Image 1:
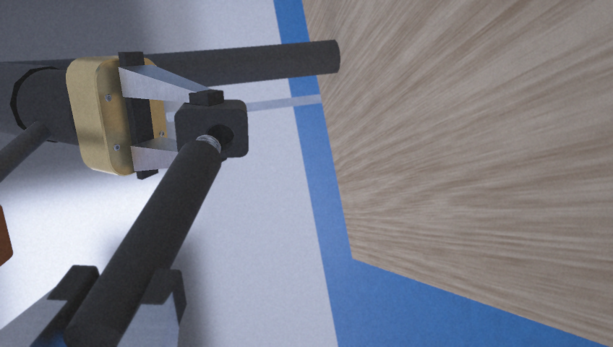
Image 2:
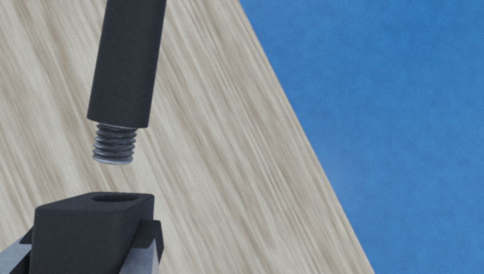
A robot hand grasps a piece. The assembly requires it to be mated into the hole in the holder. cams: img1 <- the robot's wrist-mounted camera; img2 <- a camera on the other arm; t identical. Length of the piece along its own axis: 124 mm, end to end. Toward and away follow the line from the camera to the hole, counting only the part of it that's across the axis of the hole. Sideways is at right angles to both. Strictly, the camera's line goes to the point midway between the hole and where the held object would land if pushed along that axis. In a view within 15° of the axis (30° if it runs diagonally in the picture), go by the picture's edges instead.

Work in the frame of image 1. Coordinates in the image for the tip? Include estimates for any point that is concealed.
[207, 146]

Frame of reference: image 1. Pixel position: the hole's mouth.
[220, 138]

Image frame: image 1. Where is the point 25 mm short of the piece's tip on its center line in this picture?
[195, 167]

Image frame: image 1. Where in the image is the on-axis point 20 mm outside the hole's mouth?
[218, 147]

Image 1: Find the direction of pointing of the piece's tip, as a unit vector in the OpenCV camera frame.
[0.01, -0.51, 0.86]

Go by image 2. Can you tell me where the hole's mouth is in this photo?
[115, 198]

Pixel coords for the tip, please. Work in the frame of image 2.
[112, 159]

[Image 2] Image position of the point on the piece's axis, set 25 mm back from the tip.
[122, 99]

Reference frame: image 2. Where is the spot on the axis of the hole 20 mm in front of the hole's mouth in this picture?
[119, 151]

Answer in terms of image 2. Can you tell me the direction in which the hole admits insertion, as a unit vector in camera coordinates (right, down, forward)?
[-0.04, 1.00, -0.06]

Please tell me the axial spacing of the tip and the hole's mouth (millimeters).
17

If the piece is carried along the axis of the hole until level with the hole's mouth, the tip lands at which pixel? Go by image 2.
[109, 200]

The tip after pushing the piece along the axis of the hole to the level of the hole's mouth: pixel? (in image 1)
[209, 138]

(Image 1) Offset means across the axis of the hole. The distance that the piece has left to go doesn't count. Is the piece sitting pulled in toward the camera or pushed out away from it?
Pushed out away from the camera, 2 mm.

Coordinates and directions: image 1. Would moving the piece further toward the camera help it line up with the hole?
Yes

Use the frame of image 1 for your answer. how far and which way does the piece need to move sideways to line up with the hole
6 mm right

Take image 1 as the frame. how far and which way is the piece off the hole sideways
6 mm left

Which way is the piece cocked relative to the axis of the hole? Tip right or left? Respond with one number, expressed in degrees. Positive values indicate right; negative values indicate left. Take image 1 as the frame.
7

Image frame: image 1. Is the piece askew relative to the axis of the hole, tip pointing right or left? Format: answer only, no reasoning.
Right

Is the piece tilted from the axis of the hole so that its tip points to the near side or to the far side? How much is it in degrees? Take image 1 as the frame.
12° to the near side

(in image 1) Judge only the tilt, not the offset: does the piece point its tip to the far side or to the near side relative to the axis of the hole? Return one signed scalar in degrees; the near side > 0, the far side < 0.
12

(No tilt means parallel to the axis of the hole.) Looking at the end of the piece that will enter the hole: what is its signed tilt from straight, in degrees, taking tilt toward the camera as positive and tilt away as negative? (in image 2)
-13°
